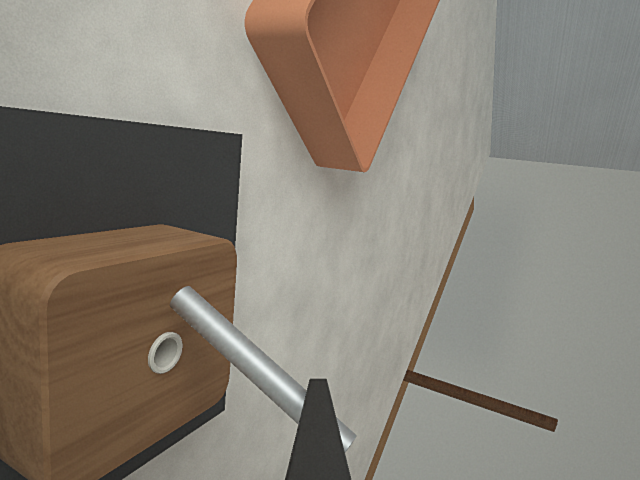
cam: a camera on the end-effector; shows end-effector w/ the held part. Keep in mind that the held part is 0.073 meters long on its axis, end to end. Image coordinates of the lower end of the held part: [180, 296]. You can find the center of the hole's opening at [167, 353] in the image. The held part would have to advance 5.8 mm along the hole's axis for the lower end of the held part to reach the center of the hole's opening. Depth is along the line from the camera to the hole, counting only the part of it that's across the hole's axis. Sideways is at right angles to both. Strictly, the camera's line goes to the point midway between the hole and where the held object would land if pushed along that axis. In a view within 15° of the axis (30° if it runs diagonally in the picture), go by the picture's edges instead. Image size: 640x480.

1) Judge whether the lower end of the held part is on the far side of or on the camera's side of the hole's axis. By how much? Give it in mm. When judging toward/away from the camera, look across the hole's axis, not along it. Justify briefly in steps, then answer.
Tip at [180, 296], hole at [167, 353]
Gap along the axis ≈ 5.8 mm
Pushed straight in, it lands at [168, 292]
Its miss has a component of 24.4 px towards the camera
Scale that way ≈ 1.95 px/mm
Offset = 24.4 / 1.95 = 12.5 mm
Final answer: Camera's side, 12.5 mm
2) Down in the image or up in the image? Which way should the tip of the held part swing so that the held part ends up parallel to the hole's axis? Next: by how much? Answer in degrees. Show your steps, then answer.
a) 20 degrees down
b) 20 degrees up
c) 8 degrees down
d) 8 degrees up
Tip at [180, 296]
50 mm back along its center line: [290, 396]
If it were straight, that would be at [306, 338]
The difference has a component of 59.2 px down in the image
At about 3.42 px/mm, that's 59.2 / 3.42 = 17.3 mm
Its tail end leans asin(17.3 / 50) = 20° that way, so its tip points up in the image
Final answer: a
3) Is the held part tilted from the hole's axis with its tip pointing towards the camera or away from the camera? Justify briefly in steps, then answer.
If it were straight, the held part would be seen about 48° from end-on
It's seen about 68° from end-on
Its tail end leans 68 - 48 = 20° away from the camera, so its tip points towards the camera
Final answer: Towards
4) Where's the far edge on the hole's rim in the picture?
[177, 356]
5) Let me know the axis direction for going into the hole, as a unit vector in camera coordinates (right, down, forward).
[-0.87, -0.19, 0.46]
